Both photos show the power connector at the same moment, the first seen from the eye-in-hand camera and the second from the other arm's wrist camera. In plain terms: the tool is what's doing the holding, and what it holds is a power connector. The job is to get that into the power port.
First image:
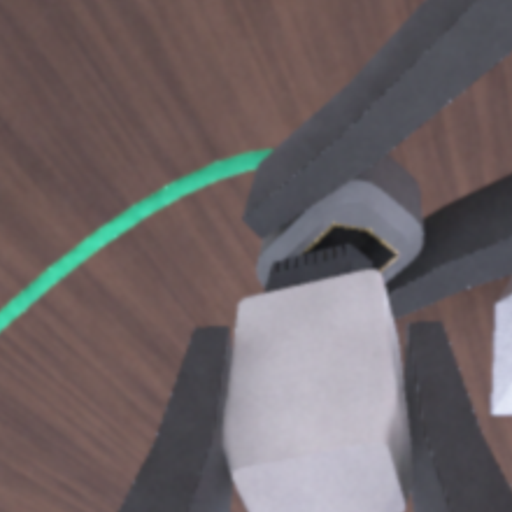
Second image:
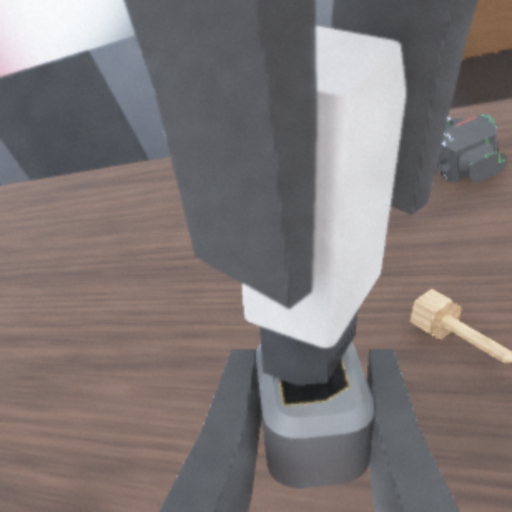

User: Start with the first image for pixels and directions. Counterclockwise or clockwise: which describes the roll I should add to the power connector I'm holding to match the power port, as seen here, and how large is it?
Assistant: Counterclockwise, 34°.

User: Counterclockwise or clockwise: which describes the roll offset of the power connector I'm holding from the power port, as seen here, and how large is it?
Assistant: Clockwise, 34°.

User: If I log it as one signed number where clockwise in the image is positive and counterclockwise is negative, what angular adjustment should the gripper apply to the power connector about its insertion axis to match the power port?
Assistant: -34°

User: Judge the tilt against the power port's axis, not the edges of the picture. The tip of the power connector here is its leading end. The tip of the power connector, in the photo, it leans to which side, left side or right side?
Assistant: left

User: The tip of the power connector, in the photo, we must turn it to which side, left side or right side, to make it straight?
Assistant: right

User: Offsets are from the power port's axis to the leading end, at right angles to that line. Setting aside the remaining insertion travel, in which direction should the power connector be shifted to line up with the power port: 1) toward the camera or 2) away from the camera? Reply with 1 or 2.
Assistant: 1

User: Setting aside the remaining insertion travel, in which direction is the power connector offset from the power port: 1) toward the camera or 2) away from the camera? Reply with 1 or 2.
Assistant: 2

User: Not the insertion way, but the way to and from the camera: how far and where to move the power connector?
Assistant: 1.2 mm closer to the camera

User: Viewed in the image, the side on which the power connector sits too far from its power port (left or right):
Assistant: Left

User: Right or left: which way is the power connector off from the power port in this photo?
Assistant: It's off to the left.

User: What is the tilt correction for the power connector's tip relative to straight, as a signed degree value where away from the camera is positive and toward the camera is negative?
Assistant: -5°
